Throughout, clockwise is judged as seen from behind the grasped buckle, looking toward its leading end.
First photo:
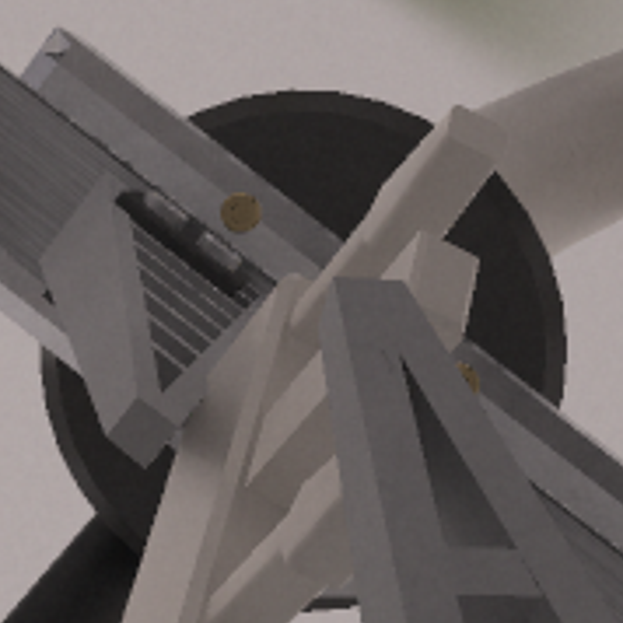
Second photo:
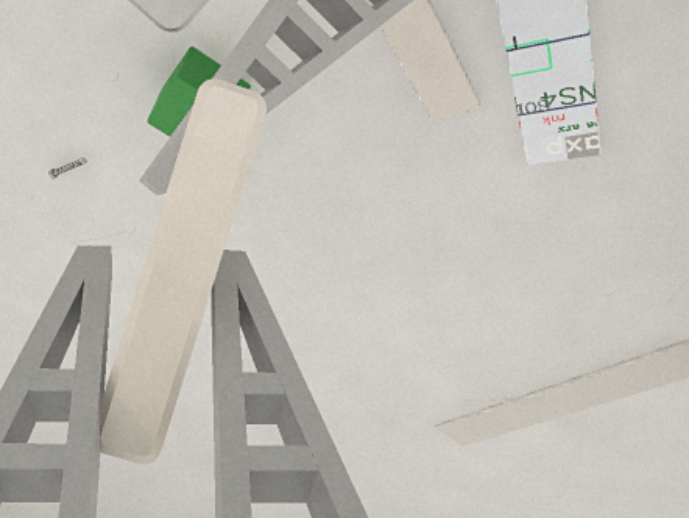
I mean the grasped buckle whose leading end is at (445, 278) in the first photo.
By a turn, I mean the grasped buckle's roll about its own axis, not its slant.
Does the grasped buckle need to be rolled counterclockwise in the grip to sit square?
Yes
